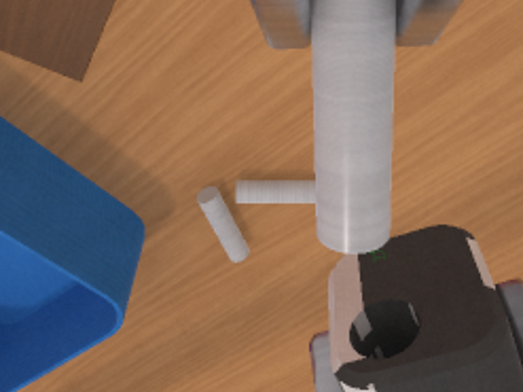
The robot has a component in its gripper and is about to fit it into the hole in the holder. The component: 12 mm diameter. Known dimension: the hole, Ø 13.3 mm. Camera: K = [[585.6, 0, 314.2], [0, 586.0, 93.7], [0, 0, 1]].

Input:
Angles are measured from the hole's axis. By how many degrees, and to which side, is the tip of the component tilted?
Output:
19° to the left
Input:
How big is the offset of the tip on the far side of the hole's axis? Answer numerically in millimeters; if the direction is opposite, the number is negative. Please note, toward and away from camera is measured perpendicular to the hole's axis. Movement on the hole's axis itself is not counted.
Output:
-1
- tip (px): (353, 231)
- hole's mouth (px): (384, 327)
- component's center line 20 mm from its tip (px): (353, 119)
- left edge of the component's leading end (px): (317, 236)
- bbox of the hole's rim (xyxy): [349, 299, 420, 359]
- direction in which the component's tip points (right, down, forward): [0.02, 0.94, 0.35]
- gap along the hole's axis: 22 mm
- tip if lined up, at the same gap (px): (344, 231)
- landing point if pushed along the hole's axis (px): (392, 328)
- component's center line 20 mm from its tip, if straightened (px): (311, 129)
